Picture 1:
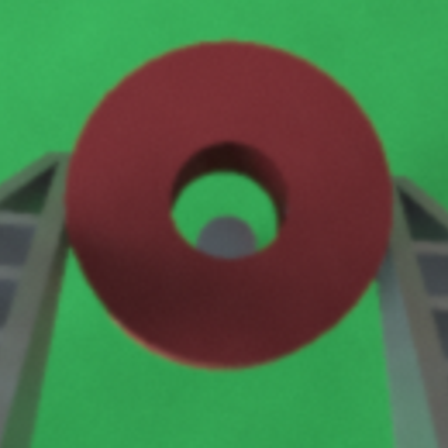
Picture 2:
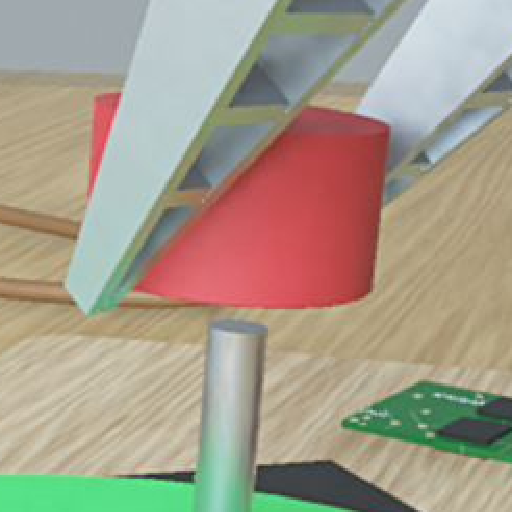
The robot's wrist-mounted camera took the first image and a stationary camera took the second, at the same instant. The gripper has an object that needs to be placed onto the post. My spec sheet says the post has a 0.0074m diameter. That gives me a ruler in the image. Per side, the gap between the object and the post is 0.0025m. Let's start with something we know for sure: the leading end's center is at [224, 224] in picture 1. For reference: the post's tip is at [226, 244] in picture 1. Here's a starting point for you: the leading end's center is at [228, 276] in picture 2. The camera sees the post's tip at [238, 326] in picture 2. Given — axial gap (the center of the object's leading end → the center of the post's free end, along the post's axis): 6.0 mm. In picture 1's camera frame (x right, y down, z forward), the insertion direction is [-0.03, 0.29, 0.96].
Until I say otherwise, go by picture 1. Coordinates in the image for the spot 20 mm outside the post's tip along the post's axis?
[232, 222]
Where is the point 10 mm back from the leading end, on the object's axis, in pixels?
[226, 212]
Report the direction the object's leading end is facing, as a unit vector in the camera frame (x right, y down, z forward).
[-0.03, 0.29, 0.96]
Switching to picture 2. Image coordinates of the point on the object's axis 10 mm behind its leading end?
[235, 193]
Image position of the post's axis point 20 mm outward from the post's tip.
[252, 161]
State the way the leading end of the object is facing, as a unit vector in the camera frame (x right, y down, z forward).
[-0.10, 0.95, 0.30]
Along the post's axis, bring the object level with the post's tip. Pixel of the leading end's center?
[224, 324]
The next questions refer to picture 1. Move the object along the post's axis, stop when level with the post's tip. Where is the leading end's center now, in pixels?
[222, 231]
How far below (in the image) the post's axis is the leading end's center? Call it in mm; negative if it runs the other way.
-2
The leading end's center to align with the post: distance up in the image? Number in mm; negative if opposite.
-2
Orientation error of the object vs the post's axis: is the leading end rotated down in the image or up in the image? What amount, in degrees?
up, 0.1 degrees
